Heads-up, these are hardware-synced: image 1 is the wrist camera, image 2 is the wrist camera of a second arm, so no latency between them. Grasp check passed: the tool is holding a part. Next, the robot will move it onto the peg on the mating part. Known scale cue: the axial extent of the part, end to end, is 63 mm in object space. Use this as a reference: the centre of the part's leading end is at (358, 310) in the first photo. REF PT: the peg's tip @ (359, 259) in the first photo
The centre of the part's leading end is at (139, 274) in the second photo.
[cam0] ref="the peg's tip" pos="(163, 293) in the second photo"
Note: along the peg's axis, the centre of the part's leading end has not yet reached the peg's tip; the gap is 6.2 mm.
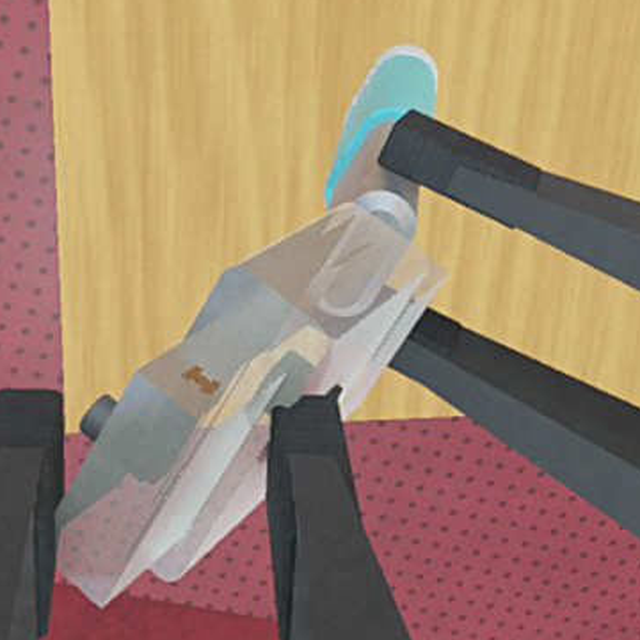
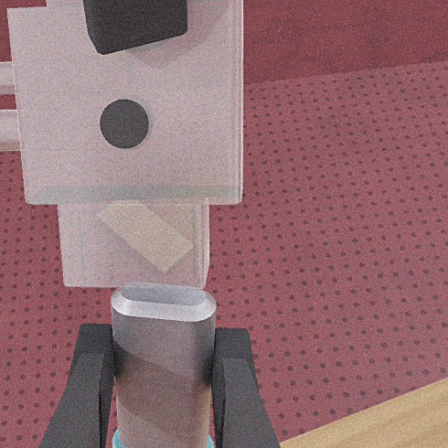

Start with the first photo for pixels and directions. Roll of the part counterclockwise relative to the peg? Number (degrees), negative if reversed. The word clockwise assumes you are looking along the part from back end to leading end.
0
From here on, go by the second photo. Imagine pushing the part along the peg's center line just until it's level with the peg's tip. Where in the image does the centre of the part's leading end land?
(139, 300)
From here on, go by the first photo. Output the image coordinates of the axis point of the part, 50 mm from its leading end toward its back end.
(181, 444)
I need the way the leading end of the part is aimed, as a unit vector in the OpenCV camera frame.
[0.52, -0.18, 0.84]
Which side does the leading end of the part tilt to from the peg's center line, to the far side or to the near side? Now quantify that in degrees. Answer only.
far side, 2°
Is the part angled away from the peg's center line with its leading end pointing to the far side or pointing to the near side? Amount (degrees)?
far side, 2°
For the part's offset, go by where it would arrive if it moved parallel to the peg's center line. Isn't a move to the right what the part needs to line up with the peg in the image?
No
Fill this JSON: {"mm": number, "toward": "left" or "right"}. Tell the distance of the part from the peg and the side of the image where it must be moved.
{"mm": 1, "toward": "left"}
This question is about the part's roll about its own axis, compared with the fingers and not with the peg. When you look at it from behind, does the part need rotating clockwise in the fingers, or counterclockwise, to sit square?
counterclockwise
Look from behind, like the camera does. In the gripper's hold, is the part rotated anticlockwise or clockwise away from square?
It's rotated clockwise by 29 degrees.
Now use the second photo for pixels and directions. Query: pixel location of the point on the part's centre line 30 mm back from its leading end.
(131, 105)
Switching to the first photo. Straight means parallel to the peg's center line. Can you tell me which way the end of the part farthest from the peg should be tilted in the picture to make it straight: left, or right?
Right
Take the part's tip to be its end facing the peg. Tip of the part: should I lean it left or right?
Left.
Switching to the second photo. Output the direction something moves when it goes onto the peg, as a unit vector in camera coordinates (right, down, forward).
[0.02, 0.82, 0.57]
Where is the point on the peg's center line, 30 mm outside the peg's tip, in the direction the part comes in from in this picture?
(163, 150)
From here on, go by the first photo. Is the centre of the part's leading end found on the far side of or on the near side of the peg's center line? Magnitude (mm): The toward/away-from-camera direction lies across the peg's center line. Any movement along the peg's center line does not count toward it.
far side, 5 mm
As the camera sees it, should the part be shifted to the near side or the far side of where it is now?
the near side
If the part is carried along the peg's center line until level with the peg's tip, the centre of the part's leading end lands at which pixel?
(361, 292)
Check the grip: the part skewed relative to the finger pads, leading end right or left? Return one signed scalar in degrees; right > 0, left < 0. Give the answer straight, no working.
28
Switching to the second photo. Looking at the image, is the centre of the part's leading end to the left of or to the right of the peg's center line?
left
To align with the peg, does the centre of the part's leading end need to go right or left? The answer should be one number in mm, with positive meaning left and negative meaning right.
-4
